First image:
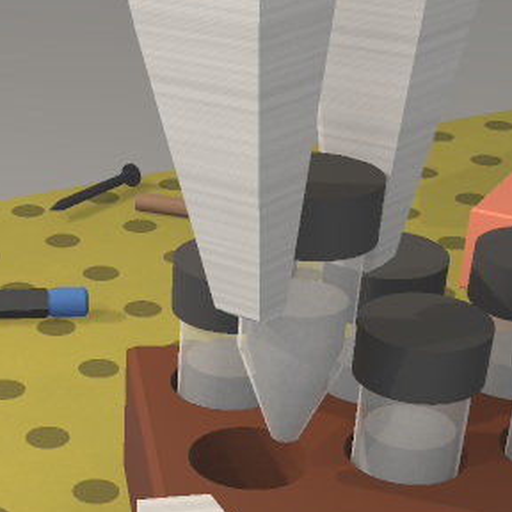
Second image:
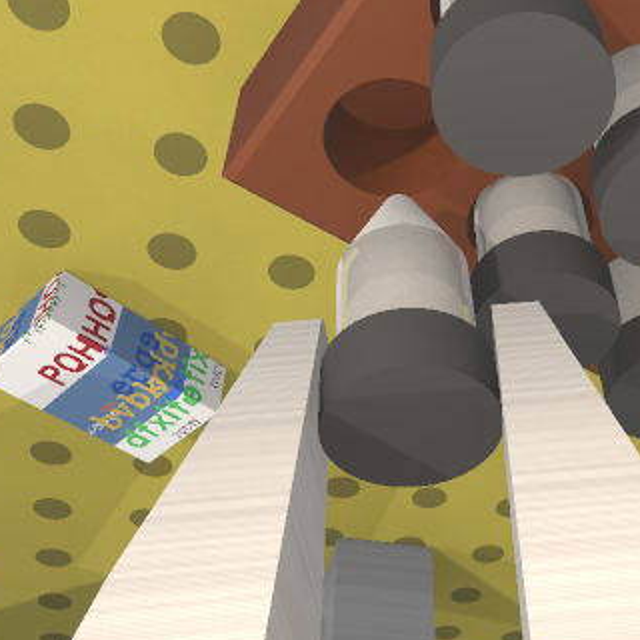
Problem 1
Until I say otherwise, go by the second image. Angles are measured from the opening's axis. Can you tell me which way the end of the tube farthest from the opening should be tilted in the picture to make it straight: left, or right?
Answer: Left
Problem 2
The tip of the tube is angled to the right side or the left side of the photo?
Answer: It is angled to the left side.
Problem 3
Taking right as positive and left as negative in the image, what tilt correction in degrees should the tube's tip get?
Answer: 2°
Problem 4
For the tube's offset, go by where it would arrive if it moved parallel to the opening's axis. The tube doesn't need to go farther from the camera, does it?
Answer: No, it doesn't.
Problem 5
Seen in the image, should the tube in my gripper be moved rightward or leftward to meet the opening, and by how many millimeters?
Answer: Leftward, 0.9 mm
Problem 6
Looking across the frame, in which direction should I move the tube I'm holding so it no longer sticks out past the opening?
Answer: To the left.
